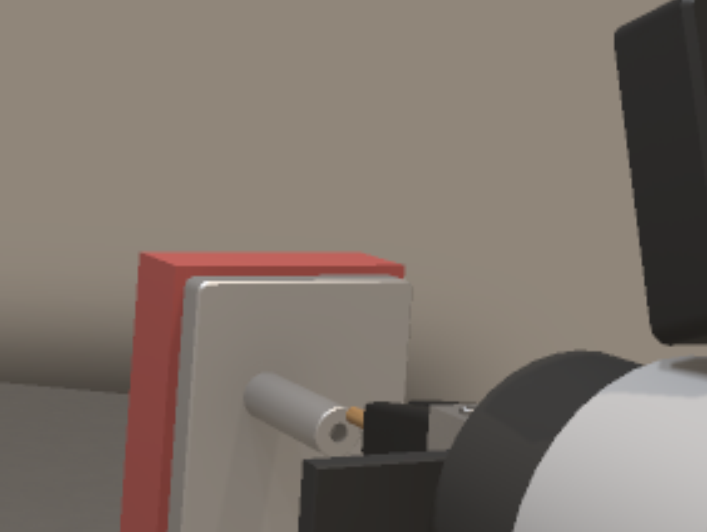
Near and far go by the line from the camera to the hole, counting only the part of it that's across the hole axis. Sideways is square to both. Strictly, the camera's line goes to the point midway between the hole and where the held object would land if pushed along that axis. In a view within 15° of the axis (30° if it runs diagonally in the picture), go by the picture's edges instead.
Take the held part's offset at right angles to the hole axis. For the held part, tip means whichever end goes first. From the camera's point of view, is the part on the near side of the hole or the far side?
The near side.
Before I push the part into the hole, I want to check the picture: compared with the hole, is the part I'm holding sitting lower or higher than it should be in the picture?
higher
